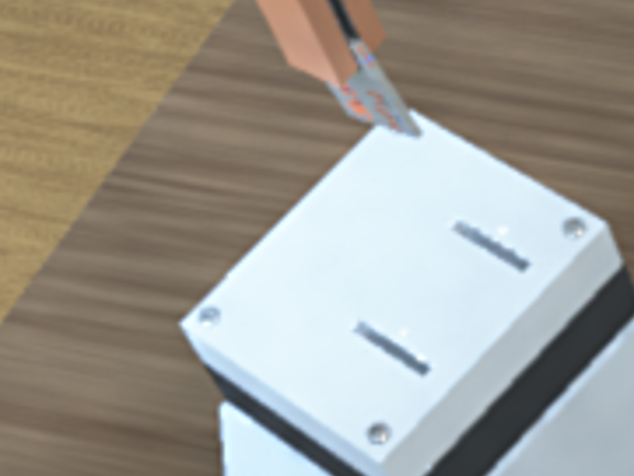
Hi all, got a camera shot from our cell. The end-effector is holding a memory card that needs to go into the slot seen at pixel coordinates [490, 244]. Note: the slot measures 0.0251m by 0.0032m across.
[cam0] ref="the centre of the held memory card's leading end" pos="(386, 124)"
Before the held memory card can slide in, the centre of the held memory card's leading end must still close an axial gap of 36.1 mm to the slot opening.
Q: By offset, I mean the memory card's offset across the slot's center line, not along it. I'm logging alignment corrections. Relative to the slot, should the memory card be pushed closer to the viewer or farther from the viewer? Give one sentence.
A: It should be pushed closer to the viewer.

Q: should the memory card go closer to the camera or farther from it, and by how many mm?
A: closer to the camera, 16.0 mm

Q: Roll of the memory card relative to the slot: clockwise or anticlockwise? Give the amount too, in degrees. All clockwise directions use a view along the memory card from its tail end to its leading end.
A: 4.7° anticlockwise

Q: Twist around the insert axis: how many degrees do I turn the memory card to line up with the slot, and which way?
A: 4.7°, clockwise

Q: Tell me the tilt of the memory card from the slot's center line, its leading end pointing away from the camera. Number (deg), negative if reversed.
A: -7.1

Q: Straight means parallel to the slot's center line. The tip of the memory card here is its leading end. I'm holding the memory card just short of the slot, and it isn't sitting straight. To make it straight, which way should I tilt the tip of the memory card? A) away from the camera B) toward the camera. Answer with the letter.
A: A
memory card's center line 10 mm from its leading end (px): (367, 96)
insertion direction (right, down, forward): [0.30, 0.57, 0.77]
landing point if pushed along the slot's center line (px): (430, 217)
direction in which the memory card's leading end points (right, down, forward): [0.44, 0.60, 0.67]

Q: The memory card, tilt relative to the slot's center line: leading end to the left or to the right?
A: right
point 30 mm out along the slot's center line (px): (455, 168)
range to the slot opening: 64.2 cm
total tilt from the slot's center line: 9.8°
